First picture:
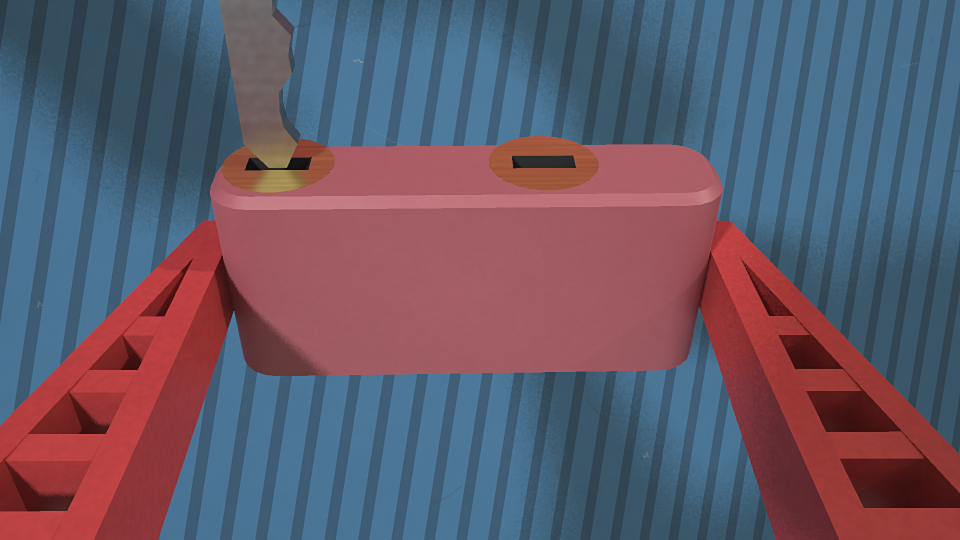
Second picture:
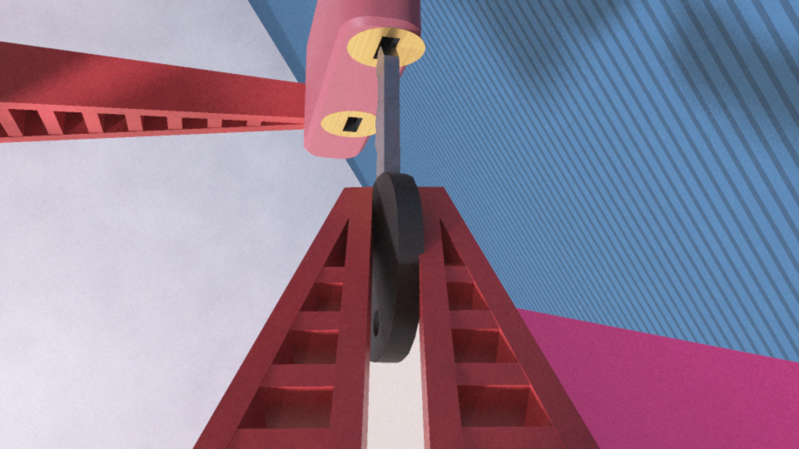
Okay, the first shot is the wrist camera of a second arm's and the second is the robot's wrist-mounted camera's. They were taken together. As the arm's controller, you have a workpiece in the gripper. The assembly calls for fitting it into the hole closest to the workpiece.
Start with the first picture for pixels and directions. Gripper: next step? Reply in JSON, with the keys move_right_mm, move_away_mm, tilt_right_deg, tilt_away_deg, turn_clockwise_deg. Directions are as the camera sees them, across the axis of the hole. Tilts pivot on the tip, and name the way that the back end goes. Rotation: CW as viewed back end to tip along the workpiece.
{"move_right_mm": -0.1, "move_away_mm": -0.1, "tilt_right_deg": 0, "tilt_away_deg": 0, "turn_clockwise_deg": 0}
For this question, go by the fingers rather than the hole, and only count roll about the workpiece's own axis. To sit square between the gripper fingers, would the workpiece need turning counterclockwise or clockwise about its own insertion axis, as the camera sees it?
Counterclockwise
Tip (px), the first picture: (279,162)
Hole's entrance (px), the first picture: (278,164)
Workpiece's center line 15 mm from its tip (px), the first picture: (261,36)
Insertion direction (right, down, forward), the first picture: [-0.01, 0.81, 0.59]
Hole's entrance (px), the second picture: (386,48)
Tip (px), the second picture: (386,49)
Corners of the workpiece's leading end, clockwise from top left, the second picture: (380,45), (395,47), (392,53), (377,51)
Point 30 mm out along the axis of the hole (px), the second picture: (386,224)
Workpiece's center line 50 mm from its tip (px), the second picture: (388,358)
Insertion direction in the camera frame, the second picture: [-0.01, -0.96, 0.28]
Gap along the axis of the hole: 0.2 mm
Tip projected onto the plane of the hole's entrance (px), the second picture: (386,48)
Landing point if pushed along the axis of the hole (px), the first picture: (279,163)
